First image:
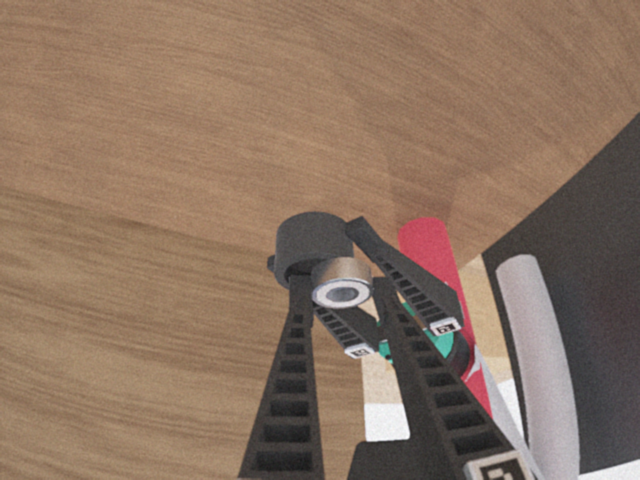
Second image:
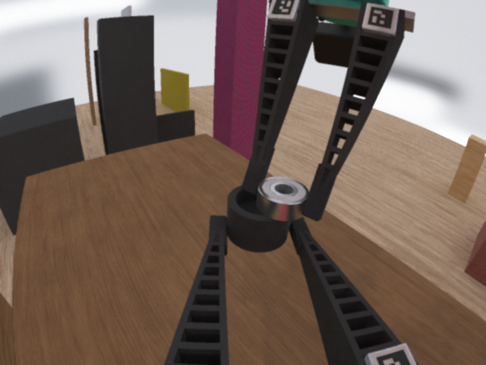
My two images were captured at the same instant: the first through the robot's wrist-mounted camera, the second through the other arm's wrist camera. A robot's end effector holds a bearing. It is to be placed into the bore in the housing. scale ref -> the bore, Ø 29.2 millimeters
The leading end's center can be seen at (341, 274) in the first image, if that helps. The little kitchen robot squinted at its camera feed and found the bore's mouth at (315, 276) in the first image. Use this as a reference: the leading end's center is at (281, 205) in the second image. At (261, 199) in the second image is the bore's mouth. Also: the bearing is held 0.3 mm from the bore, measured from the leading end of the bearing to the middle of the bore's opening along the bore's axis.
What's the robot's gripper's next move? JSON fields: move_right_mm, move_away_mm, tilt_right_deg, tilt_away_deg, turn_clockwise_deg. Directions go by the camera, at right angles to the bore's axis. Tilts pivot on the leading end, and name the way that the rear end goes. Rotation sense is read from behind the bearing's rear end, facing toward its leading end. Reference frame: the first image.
{"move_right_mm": -12.2, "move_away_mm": 0.6, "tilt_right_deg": 0, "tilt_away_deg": 0, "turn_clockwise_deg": 0}
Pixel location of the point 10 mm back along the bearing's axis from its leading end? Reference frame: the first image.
(342, 293)
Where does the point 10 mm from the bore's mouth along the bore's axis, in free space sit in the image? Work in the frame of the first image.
(315, 294)
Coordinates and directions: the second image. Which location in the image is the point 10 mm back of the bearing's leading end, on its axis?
(283, 190)
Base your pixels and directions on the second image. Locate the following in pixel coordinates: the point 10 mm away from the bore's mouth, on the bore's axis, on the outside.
(262, 184)
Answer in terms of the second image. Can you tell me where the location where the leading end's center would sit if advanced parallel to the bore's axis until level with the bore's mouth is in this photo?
(281, 205)
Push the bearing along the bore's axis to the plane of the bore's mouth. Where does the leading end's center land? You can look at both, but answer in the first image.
(341, 274)
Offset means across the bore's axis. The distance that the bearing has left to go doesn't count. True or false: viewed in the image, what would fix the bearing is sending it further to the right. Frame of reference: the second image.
False
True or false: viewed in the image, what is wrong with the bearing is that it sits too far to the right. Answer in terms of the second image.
True
